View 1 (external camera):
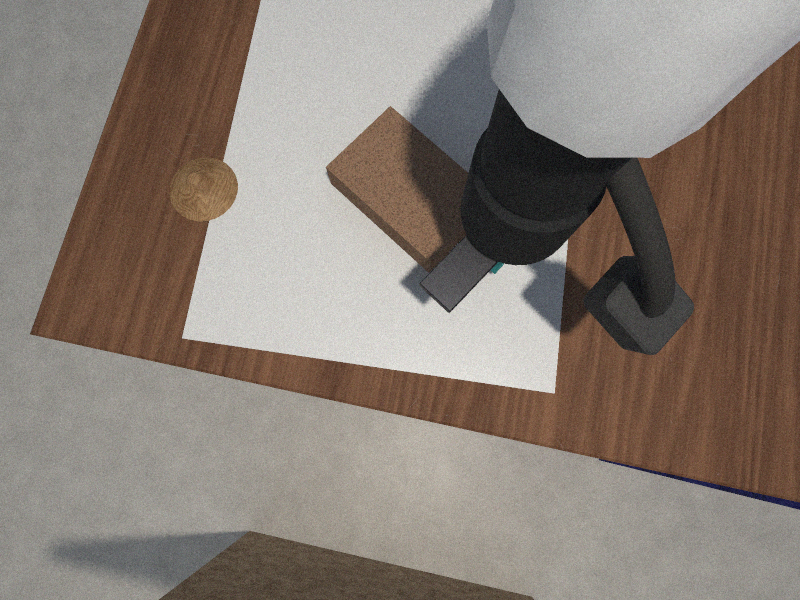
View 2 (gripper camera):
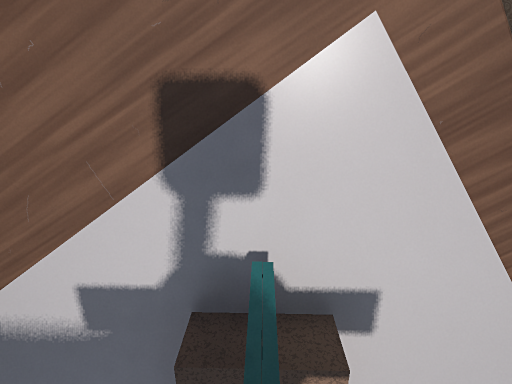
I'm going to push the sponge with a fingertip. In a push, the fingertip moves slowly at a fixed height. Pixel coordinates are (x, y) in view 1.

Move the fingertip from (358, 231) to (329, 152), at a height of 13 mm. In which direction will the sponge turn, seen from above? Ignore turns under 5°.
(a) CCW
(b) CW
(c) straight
b
